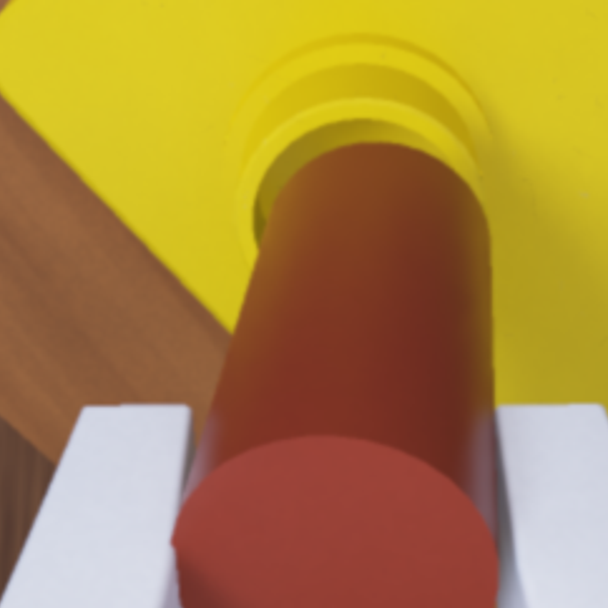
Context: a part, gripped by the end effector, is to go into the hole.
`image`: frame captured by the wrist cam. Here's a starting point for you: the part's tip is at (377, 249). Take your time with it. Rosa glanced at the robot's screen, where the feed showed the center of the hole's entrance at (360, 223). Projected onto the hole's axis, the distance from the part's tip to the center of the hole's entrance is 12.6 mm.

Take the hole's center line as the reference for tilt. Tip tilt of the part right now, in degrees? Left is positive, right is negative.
-5°

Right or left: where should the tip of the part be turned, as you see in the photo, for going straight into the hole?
left

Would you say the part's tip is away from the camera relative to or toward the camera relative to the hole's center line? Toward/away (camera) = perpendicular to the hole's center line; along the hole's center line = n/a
toward

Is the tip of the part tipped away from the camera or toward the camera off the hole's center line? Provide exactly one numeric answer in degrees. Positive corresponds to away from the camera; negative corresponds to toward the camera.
0
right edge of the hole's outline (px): (469, 217)
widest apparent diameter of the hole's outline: 217 px
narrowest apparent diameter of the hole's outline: 199 px
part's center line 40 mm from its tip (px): (342, 502)
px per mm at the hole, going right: 9.8
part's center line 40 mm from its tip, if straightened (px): (392, 504)
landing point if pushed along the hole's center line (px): (374, 195)
